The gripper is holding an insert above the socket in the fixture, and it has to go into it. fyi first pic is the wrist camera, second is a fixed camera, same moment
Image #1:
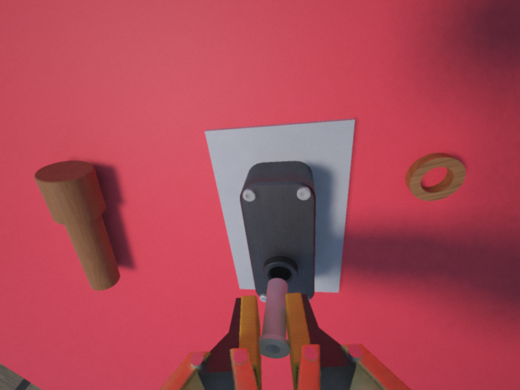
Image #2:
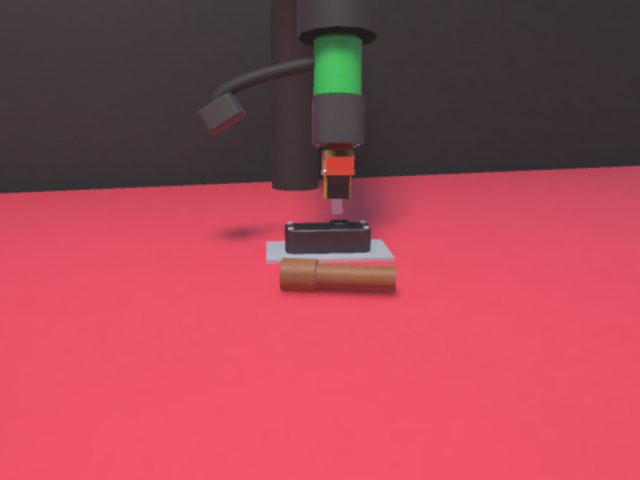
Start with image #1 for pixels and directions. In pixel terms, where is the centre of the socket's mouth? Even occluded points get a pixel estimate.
(280, 275)
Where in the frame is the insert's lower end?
(277, 285)
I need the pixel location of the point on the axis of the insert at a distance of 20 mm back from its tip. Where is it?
(275, 320)
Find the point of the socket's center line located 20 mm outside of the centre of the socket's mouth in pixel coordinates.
(278, 308)
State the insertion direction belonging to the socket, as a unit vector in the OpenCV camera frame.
[0.13, -0.53, 0.84]
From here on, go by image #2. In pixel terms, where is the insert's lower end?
(337, 213)
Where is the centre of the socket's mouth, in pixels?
(339, 221)
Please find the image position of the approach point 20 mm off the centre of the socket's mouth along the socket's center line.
(339, 201)
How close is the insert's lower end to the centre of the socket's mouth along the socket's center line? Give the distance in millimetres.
8.4 mm
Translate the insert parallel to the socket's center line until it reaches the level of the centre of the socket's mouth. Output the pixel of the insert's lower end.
(337, 221)
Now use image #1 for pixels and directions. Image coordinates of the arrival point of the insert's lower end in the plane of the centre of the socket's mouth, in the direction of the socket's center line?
(278, 272)
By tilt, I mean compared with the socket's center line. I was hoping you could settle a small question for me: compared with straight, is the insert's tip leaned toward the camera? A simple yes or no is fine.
No
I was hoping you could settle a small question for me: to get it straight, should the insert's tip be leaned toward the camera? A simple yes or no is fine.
Yes
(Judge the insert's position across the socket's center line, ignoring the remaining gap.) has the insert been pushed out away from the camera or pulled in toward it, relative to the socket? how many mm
pulled in toward the camera, 2.2 mm
